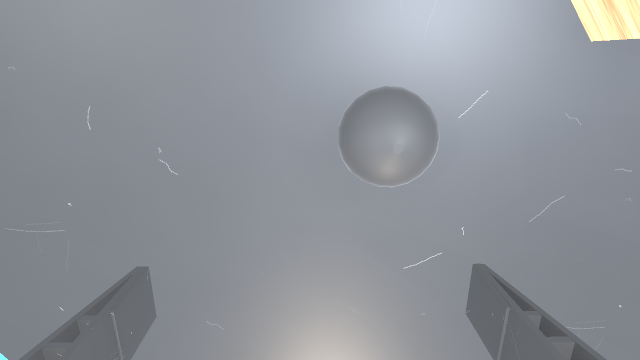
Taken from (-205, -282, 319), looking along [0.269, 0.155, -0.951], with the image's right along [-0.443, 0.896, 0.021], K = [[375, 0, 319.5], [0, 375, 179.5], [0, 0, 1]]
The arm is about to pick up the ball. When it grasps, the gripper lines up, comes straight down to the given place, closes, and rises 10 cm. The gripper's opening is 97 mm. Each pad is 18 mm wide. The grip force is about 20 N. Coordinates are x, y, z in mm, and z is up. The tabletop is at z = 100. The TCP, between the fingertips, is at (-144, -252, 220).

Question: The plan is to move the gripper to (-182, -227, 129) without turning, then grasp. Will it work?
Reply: Yes

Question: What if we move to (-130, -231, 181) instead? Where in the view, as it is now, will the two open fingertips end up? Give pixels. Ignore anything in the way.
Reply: (229, 280) and (456, 278)

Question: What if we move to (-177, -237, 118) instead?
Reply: (275, 145) and (451, 145)
